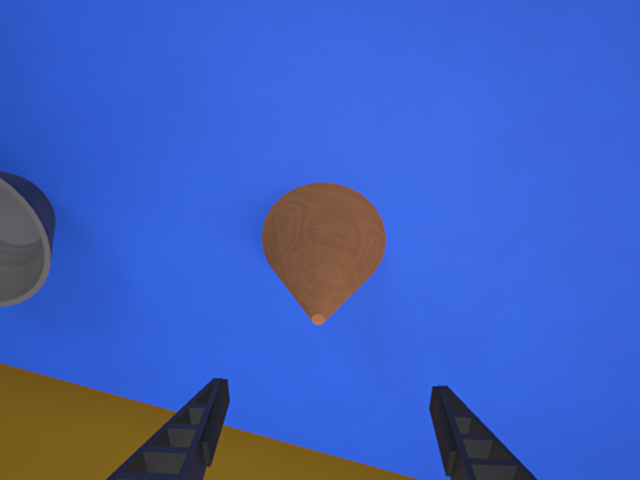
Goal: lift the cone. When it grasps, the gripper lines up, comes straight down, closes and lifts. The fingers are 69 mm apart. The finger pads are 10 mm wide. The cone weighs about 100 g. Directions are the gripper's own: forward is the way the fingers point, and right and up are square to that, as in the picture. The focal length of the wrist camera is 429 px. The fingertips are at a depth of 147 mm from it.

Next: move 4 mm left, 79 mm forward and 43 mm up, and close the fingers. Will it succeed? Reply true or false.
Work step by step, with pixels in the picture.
Open fingertips: (251, 195) and (398, 198)
Their height above the table: 67 mm
Way in: clear.
Between the pads: nothing. They close 38 mm to the side of it.
Answer: false

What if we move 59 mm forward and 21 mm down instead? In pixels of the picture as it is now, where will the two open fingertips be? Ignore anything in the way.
(260, 334) and (401, 338)

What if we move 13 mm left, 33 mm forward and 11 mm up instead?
(213, 307) and (383, 312)

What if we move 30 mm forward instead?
(246, 335) and (415, 340)
